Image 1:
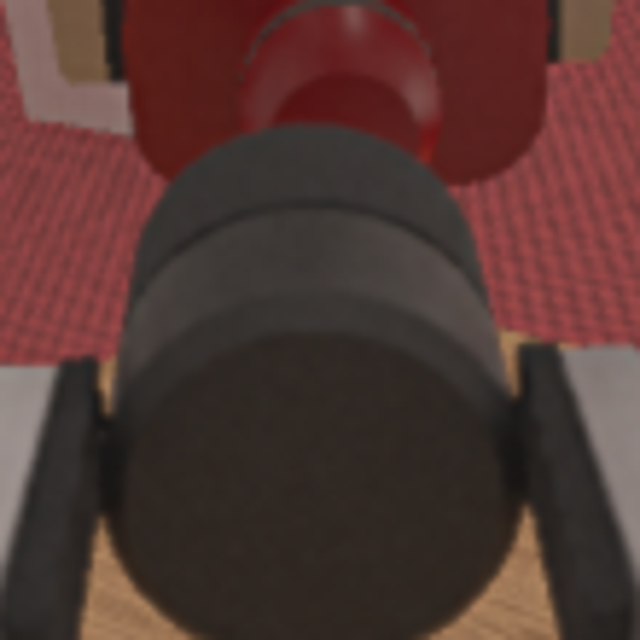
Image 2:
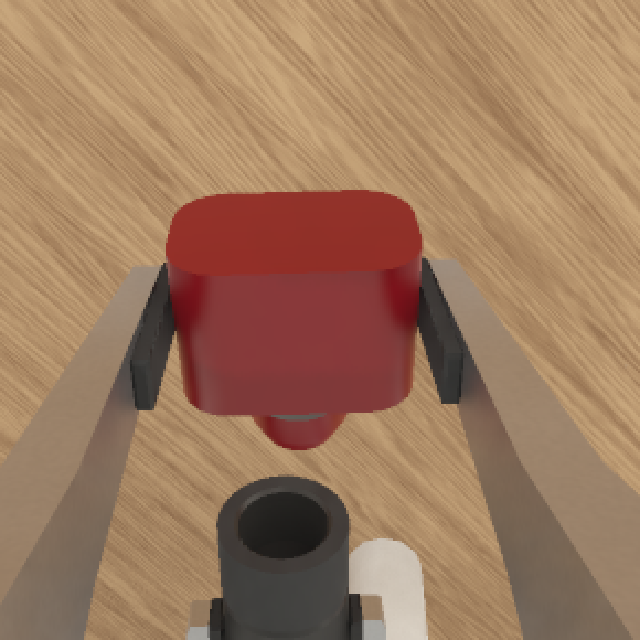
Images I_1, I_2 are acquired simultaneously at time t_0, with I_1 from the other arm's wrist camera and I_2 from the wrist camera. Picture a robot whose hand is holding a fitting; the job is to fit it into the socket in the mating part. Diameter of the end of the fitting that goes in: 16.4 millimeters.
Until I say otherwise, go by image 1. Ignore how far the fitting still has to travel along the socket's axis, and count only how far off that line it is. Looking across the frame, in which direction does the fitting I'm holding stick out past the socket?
To the right.
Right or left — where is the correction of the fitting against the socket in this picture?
Left
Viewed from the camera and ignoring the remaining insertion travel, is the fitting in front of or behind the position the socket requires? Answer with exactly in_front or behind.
in_front
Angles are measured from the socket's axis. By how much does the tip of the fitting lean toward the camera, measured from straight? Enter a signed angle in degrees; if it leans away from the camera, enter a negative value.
-7°
